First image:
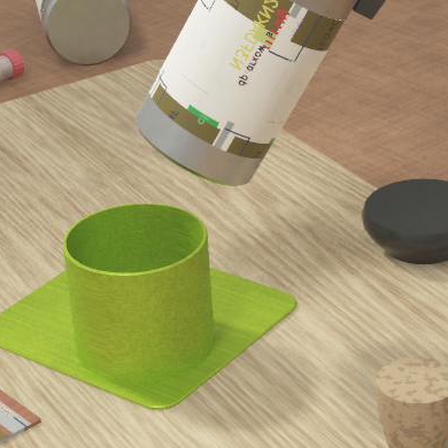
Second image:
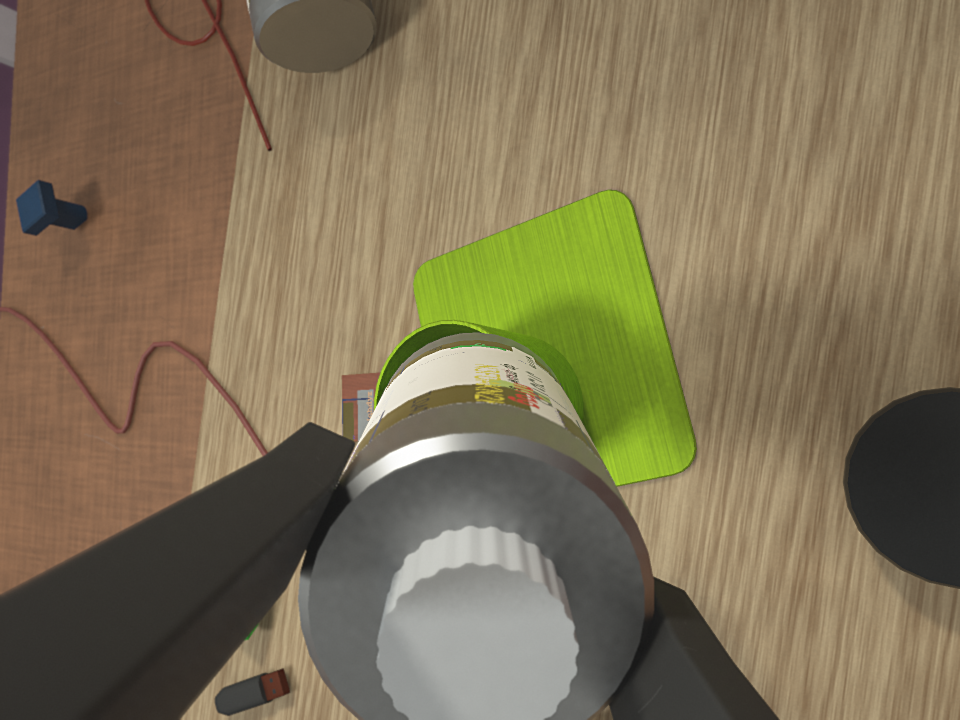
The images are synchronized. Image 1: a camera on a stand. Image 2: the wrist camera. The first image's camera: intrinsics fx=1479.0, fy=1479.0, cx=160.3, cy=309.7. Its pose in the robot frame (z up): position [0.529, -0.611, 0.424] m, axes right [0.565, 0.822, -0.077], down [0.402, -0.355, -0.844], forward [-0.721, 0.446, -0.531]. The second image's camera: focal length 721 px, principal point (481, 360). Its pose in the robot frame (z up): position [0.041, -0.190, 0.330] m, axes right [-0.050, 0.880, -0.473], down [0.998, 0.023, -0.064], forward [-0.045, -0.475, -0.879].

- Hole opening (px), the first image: (134, 237)
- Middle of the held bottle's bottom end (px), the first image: (191, 151)
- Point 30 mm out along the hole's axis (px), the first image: (128, 175)
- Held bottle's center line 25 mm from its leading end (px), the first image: (219, 101)
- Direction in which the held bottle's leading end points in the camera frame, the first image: [-0.46, 0.79, 0.40]
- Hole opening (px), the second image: (445, 407)
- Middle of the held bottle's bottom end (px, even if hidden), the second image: (474, 426)
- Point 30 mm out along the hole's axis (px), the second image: (396, 407)
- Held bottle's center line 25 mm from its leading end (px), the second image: (474, 452)
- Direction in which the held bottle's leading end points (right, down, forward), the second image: [-0.01, -0.19, 0.98]
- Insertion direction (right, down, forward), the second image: [0.47, 0.06, 0.88]
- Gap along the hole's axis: 32.7 mm
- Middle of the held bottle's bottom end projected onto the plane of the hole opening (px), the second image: (521, 424)
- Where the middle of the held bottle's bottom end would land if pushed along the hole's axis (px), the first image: (196, 217)
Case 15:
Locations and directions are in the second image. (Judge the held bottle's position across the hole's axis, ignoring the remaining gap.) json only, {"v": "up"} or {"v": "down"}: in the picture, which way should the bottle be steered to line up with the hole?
{"v": "up"}
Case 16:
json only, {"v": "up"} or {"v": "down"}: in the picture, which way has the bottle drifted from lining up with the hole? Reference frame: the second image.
{"v": "down"}
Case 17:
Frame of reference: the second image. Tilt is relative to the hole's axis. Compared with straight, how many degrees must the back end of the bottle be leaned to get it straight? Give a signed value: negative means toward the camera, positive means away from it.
+28.9°
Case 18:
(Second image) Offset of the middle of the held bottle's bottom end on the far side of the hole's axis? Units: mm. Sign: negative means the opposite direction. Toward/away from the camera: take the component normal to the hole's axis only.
-29.9
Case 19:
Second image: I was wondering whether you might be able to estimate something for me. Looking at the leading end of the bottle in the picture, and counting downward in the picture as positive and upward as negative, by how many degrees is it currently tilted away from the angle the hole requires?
-15.5°
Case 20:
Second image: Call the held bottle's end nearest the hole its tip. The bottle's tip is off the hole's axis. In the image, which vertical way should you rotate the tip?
Down
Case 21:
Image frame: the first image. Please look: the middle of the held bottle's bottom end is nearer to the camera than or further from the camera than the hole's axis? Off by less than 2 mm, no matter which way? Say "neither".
Further
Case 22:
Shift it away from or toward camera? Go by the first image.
Toward
